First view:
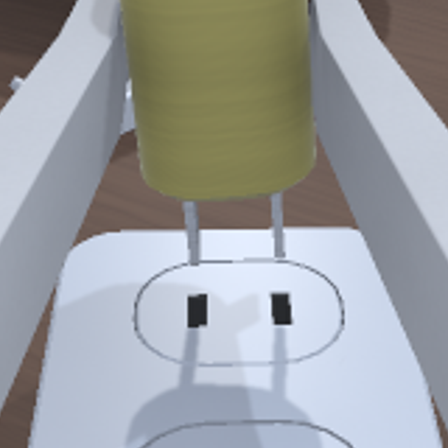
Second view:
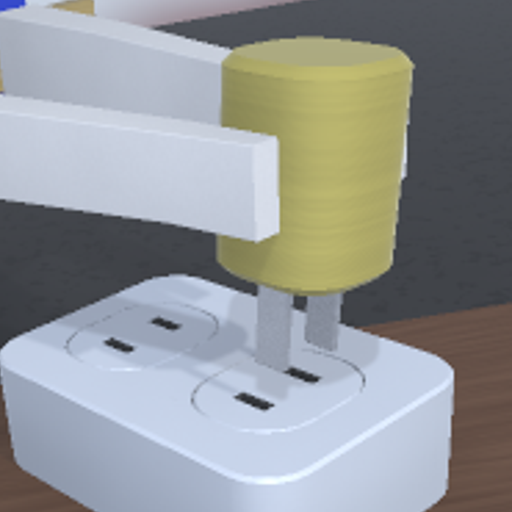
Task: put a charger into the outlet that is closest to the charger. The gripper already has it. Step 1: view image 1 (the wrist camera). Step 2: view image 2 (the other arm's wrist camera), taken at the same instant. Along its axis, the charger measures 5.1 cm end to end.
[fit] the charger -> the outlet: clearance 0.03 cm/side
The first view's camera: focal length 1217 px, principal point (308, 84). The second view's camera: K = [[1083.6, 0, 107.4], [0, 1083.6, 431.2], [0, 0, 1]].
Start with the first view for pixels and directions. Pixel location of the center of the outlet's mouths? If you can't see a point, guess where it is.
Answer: (239, 309)
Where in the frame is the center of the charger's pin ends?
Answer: (237, 251)
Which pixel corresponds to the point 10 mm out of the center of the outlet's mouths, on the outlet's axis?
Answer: (239, 255)
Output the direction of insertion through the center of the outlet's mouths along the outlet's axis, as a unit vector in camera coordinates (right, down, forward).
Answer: [-0.03, 0.89, 0.46]
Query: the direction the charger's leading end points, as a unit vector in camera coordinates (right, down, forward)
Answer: [0.05, 0.90, 0.44]
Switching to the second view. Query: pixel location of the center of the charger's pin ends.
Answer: (296, 356)
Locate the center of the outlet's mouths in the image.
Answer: (278, 387)
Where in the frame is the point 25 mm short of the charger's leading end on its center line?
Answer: (305, 216)
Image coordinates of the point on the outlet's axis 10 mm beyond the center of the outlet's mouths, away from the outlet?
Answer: (276, 337)
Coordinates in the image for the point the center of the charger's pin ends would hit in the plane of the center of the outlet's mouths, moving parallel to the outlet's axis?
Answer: (297, 394)
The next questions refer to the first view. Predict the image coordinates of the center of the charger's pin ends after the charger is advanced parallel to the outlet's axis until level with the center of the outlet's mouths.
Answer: (237, 292)
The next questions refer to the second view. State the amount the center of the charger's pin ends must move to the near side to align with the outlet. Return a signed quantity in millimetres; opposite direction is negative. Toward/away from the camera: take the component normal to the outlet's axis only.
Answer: -2.7
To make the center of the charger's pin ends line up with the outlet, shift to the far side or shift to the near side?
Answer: Far side
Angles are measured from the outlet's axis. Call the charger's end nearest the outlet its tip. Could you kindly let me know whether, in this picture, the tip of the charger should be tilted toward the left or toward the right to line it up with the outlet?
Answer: The tip should be tilted toward the right.
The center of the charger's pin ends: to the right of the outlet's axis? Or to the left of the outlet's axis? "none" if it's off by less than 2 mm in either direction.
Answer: Right
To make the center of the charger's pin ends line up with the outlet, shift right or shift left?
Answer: Left
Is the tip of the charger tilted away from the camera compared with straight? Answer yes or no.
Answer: no
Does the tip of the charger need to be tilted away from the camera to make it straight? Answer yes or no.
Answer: yes
